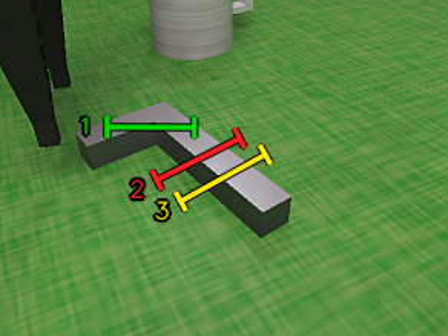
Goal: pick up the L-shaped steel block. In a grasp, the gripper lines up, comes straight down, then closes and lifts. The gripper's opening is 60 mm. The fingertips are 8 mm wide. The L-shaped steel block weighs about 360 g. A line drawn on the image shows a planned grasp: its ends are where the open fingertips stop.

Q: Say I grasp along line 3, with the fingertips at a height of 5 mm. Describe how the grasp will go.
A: It's held firmly, and lifts cleanly.
